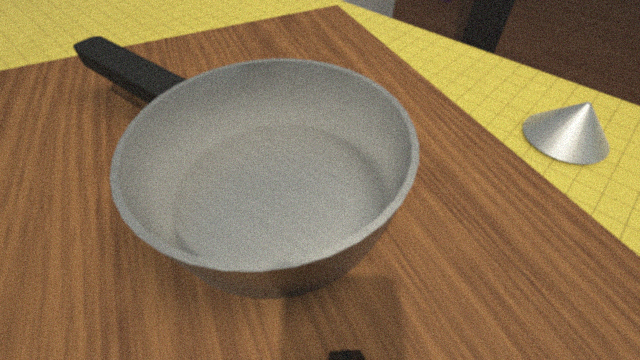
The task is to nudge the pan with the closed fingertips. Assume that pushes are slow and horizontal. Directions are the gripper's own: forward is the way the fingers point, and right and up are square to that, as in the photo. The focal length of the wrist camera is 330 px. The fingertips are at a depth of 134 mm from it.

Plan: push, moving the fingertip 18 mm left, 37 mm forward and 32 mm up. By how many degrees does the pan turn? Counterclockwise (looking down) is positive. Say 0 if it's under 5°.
0

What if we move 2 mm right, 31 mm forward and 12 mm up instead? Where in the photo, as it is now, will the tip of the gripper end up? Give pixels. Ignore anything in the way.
(342, 290)

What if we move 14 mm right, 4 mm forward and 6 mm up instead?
(376, 333)

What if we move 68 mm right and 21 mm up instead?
(511, 299)

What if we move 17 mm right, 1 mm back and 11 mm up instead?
(387, 329)
